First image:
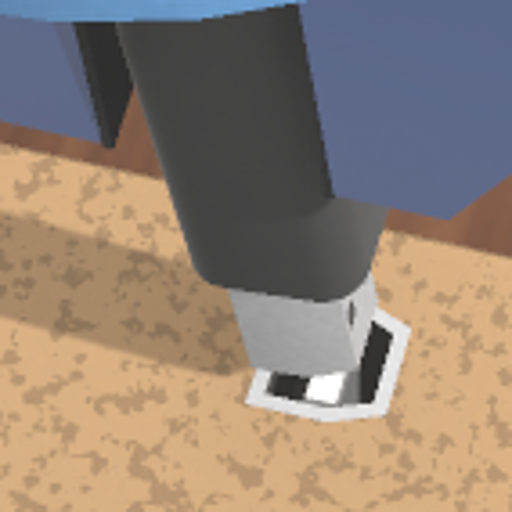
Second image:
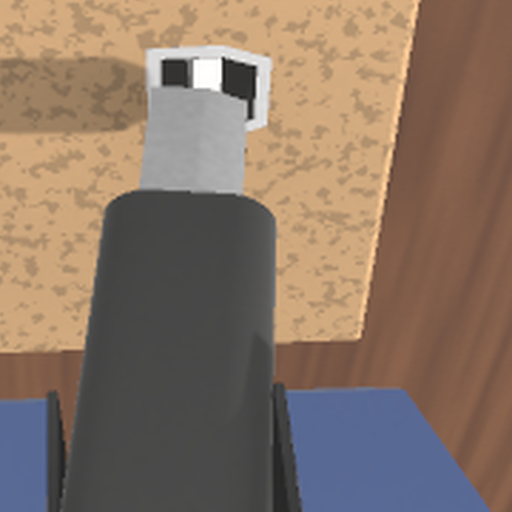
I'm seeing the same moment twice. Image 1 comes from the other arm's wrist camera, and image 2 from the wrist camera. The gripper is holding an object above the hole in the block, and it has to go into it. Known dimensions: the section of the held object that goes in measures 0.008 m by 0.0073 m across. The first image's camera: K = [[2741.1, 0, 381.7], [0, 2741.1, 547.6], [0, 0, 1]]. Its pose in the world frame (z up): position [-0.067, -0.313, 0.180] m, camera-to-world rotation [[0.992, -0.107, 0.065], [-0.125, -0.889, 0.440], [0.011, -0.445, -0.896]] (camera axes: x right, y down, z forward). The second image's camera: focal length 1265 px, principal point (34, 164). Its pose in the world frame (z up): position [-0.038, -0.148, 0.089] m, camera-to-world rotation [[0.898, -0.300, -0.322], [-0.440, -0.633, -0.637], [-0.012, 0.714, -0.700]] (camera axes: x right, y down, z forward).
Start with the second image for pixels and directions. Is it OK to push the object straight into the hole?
Not yet. Tilt the object's rear end 8° right, pivoting on its tip. Shift the object 1 mm right. Then push it straight in.
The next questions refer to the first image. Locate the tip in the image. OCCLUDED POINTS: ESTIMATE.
(317, 329)
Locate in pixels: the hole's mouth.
(331, 356)
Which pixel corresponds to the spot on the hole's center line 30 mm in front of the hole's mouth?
(329, 105)
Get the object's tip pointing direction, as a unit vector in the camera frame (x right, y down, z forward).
[0.12, 0.47, 0.87]
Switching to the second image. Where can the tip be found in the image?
(198, 123)
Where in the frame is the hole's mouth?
(208, 95)
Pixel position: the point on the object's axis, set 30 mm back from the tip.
(171, 457)
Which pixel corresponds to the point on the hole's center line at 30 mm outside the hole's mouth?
(247, 414)
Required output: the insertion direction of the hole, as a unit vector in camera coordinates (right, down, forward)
[0.01, -0.71, 0.70]
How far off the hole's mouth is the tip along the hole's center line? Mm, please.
3 mm
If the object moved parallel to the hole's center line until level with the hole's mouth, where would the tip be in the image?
(195, 95)
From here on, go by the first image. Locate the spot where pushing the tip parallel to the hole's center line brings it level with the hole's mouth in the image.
(318, 353)
